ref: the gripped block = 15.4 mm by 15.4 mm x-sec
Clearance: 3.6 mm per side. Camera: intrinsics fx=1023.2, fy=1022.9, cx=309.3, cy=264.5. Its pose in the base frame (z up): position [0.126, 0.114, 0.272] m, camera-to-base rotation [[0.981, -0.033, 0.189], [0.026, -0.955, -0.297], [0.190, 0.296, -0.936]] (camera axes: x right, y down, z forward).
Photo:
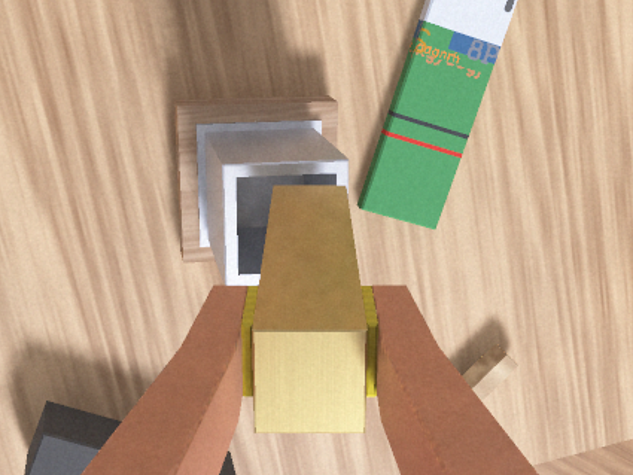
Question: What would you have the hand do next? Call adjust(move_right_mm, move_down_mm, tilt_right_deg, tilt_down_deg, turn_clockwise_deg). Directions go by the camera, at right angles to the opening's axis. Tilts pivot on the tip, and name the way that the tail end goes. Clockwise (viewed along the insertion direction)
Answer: adjust(-3.0, 3.8, 11, 0, 0)
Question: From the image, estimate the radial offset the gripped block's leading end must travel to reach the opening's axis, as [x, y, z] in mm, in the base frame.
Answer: [-2.9, -3.9, 0.0]
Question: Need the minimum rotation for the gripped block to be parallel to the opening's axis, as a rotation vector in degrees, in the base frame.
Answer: [0, 11, 0]
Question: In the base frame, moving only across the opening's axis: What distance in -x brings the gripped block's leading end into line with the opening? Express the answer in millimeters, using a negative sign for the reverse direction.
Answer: 2.9
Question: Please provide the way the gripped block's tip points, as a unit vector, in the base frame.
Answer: [0.19, 0.01, -0.98]
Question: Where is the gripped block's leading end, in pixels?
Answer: (309, 220)
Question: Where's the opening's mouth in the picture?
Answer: (286, 224)
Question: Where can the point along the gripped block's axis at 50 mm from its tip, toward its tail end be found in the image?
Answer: (309, 298)
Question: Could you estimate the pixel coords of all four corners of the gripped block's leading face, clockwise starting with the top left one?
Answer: (273, 185), (346, 185), (345, 254), (274, 254)
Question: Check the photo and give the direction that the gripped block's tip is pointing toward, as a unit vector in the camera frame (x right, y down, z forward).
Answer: [0.00, -0.30, 0.95]
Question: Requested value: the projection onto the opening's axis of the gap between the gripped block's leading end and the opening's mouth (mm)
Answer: 11.3 mm
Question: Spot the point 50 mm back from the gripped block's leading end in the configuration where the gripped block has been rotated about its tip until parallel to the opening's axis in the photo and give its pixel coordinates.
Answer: (366, 296)
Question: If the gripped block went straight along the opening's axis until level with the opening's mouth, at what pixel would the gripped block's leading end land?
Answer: (300, 207)
